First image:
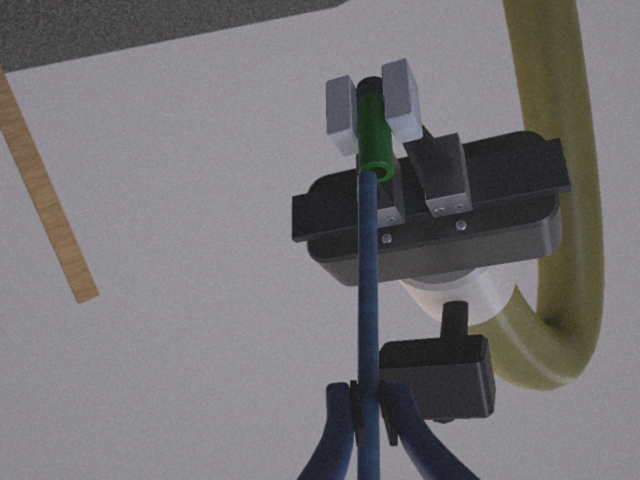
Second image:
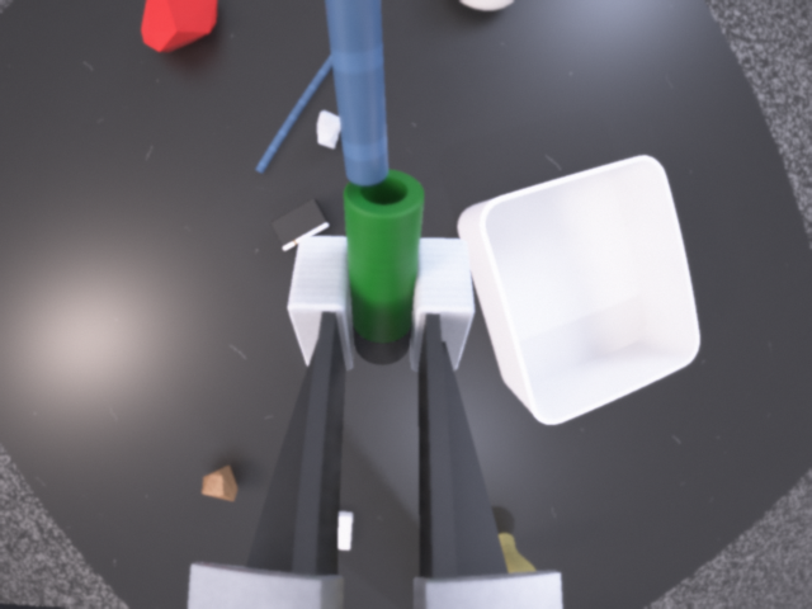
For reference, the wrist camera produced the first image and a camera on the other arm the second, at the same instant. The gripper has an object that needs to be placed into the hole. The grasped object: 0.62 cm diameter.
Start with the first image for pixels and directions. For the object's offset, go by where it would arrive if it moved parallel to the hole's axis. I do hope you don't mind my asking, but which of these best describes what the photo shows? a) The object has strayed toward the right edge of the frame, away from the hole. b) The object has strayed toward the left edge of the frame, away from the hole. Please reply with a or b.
b
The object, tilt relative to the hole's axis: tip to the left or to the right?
Right
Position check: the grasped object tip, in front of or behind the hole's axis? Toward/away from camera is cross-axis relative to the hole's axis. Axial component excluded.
In front
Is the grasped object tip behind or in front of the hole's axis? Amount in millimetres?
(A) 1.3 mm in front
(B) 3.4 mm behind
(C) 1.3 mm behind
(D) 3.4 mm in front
A
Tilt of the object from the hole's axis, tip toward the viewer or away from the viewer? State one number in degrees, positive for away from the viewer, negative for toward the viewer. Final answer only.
-6
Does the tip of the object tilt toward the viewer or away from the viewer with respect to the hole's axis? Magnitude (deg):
6° toward
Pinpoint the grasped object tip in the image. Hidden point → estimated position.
[367, 175]
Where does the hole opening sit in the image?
[376, 173]
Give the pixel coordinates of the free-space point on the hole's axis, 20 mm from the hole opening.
[379, 223]
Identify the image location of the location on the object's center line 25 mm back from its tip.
[367, 244]
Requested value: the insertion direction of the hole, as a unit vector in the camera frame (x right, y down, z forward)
[0.01, -0.87, 0.50]
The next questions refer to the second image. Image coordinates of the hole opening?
[384, 190]
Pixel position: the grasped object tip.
[367, 171]
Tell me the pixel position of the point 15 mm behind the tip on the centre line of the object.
[359, 83]
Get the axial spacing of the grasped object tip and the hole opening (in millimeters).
1.8
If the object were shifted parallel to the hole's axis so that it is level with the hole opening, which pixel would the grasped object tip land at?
[367, 181]
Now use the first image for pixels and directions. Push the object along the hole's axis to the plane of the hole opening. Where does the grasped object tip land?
[367, 171]
